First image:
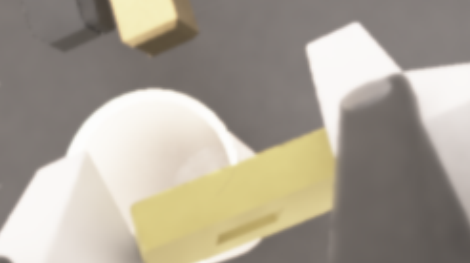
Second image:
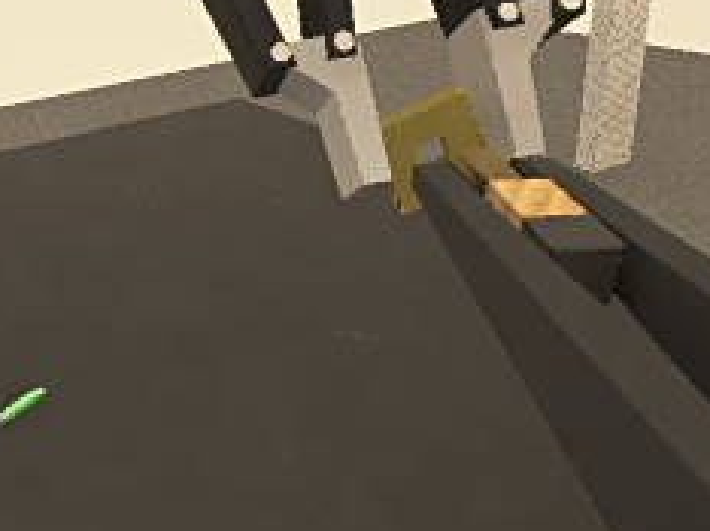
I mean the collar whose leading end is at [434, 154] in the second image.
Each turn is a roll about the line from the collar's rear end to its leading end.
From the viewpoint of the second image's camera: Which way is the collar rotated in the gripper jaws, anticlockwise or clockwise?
Anticlockwise
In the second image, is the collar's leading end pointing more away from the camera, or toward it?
Toward
